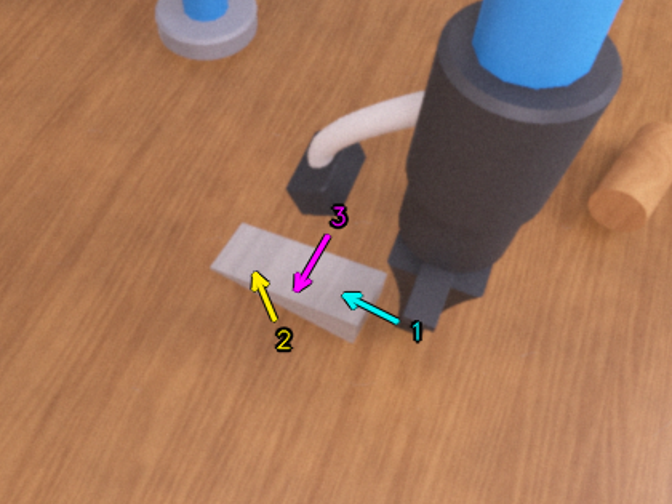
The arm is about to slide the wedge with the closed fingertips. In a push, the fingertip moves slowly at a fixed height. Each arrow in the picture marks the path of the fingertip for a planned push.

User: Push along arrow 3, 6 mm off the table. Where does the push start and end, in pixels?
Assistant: From (327, 236) to (296, 289)

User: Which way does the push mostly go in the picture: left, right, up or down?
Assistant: down

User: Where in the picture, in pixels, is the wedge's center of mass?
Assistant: (314, 284)

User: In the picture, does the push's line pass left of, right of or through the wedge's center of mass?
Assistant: Left of it

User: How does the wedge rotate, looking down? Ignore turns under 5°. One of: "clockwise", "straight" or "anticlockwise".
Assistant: anticlockwise
